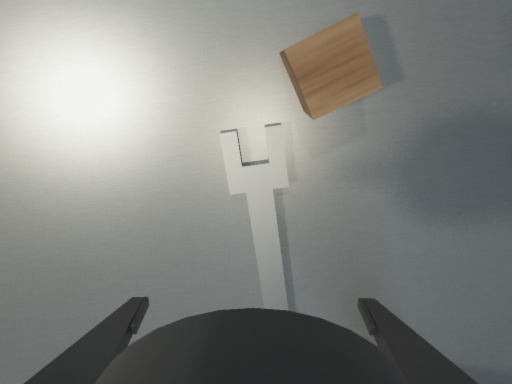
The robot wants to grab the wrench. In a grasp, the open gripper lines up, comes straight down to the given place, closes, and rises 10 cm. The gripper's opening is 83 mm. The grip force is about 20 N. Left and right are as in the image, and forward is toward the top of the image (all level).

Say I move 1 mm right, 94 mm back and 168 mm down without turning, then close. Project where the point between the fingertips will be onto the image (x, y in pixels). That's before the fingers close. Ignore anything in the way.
[256, 270]

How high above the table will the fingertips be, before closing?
8 mm

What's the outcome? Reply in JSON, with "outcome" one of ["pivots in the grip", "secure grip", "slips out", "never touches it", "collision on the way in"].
{"outcome": "secure grip"}
